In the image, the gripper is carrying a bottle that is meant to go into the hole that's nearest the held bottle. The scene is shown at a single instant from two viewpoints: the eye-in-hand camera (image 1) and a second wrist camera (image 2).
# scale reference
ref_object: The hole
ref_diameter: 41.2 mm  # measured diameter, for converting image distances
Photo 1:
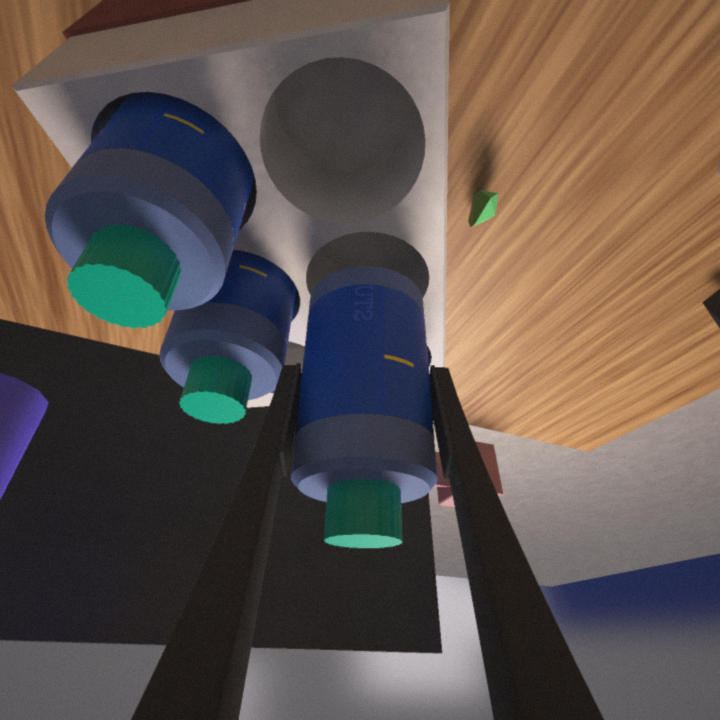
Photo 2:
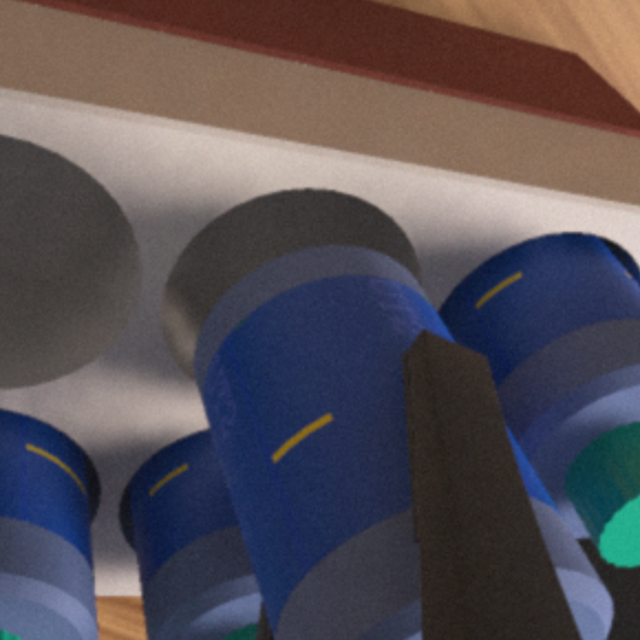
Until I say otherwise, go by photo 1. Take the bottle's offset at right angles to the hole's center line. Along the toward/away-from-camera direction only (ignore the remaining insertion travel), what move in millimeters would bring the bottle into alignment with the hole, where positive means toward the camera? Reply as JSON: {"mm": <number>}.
{"mm": 1}
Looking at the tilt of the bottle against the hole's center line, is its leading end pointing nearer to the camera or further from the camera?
nearer
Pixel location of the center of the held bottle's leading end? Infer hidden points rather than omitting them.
(366, 302)
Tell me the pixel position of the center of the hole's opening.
(367, 283)
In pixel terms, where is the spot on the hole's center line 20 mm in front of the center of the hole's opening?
(367, 328)
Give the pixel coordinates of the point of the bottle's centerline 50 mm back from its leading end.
(364, 449)
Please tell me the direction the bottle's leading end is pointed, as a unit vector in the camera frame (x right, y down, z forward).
[0.02, -0.84, 0.54]
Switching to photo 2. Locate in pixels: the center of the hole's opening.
(295, 308)
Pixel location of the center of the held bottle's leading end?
(310, 341)
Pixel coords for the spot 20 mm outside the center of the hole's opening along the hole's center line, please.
(325, 390)
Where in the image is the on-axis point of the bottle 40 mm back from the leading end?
(402, 544)
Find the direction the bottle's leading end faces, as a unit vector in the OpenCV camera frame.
[-0.31, -0.69, 0.65]
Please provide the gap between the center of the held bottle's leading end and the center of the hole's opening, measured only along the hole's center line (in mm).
8 mm
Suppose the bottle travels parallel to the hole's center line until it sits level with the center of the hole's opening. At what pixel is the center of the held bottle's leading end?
(299, 311)
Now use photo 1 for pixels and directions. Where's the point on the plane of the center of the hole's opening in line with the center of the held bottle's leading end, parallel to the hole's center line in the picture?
(366, 285)
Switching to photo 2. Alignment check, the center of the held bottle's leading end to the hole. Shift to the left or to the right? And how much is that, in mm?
left, 1 mm
